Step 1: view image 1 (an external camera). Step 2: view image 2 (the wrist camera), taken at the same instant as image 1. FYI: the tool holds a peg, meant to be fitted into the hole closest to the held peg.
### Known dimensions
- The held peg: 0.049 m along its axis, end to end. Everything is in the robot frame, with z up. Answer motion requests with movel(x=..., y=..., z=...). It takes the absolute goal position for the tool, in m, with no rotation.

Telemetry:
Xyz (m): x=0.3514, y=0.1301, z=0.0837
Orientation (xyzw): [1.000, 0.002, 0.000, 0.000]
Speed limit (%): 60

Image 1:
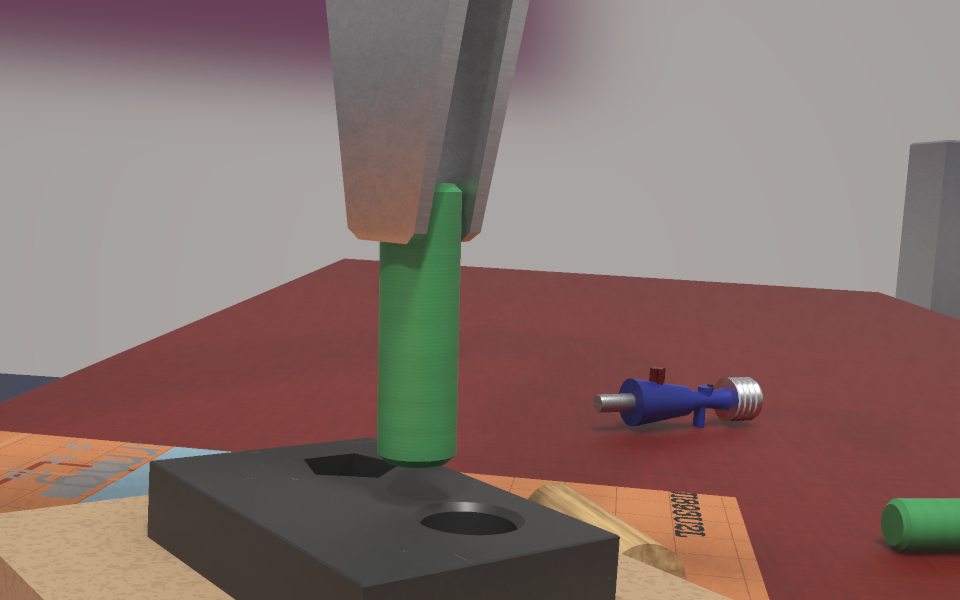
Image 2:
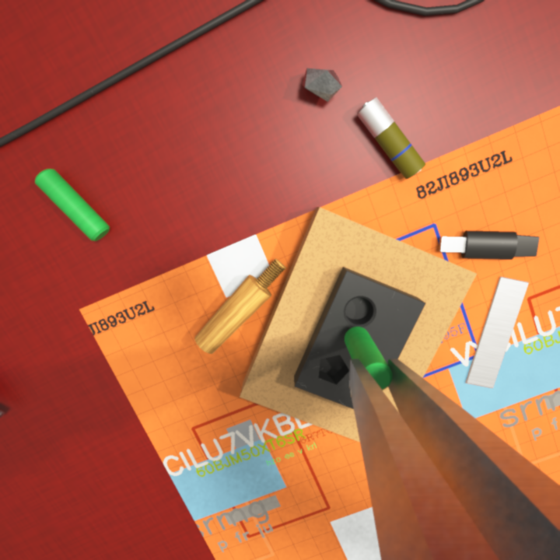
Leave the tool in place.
movel(x=0.3514, y=0.1301, z=0.0837)
